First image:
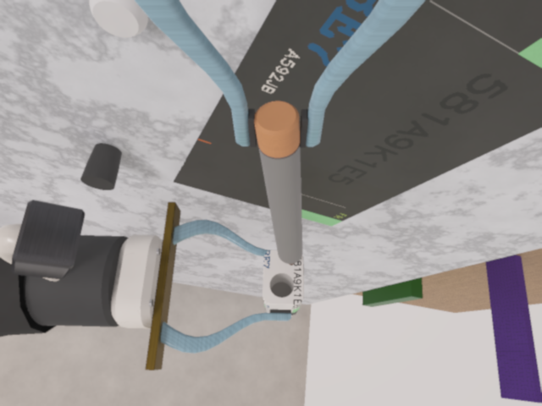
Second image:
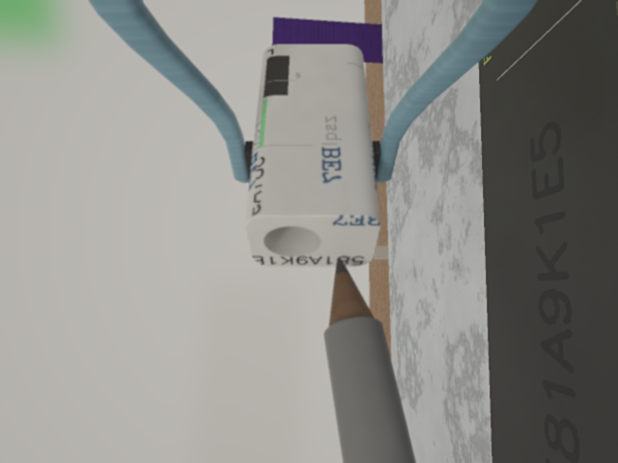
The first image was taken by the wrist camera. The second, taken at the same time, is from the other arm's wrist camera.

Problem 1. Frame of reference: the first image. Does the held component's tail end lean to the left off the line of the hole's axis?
Yes
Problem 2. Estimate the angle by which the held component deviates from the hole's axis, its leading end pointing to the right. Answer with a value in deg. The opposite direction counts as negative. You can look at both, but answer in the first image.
+4
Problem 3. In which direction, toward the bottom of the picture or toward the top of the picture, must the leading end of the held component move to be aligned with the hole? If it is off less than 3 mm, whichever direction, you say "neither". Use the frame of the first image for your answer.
Down
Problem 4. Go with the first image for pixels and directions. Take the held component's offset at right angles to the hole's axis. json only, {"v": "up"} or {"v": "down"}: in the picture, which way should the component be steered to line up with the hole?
{"v": "down"}
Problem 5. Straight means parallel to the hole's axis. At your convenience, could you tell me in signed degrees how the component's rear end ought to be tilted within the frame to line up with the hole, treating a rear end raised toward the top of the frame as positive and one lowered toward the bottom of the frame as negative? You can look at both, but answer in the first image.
-7°
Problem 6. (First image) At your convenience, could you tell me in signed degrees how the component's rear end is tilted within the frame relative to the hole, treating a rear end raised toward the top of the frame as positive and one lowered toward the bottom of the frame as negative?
+7°
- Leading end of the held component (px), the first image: (291, 264)
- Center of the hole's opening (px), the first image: (281, 285)
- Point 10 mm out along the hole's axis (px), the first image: (282, 282)
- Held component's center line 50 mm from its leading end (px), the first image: (288, 231)
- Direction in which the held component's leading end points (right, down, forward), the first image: [0.08, 0.49, 0.87]
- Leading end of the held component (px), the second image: (339, 260)
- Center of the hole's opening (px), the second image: (292, 242)
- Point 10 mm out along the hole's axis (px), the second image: (291, 275)
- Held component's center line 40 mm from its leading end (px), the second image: (368, 409)
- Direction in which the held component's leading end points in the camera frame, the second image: [-0.13, -0.79, 0.61]
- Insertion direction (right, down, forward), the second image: [0.00, -0.84, 0.55]
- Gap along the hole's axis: 0.21 cm
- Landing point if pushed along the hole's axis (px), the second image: (339, 253)
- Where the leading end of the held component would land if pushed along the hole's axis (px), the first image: (291, 265)
